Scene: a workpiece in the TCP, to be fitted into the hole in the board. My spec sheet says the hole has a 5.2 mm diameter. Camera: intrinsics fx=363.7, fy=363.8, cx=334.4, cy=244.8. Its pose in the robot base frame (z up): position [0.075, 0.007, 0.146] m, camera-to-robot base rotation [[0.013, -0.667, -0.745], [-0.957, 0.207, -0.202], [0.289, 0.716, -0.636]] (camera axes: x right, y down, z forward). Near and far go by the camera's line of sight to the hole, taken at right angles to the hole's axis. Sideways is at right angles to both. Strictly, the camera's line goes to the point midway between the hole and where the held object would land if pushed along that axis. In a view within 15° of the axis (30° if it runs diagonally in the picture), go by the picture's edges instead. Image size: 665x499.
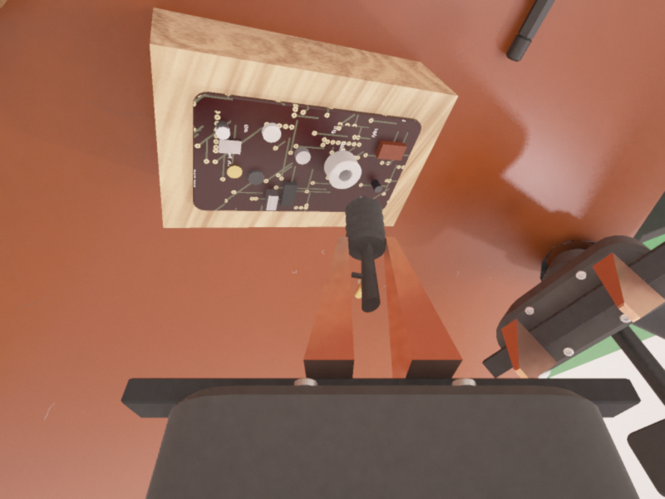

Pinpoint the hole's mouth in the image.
(345, 176)
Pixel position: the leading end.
(362, 200)
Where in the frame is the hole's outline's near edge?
(343, 171)
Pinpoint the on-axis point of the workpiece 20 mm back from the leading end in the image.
(365, 238)
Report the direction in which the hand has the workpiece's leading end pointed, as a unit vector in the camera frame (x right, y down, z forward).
[0.00, -0.75, 0.67]
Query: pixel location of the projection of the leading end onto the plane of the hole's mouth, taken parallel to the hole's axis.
(357, 189)
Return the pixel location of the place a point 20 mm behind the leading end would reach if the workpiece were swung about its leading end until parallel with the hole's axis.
(382, 237)
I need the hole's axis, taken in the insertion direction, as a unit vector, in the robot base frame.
[0.00, 0.00, -1.00]
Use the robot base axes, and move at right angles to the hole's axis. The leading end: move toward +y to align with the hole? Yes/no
yes
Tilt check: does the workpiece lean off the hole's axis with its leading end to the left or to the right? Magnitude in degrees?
15° right
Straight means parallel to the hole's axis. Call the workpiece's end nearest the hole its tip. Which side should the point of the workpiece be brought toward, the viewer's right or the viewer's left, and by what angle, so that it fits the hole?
The viewer's left, 15°
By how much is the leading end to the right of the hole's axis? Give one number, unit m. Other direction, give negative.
0.001
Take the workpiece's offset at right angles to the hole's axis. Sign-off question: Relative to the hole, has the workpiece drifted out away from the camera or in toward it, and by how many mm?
Out away from the camera, 9 mm
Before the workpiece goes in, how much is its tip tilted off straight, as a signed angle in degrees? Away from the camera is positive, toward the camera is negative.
+7°
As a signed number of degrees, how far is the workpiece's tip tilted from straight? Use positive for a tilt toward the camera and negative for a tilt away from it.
-7°
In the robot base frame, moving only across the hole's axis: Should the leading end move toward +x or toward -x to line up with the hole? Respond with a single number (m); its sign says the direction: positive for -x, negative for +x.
-0.008
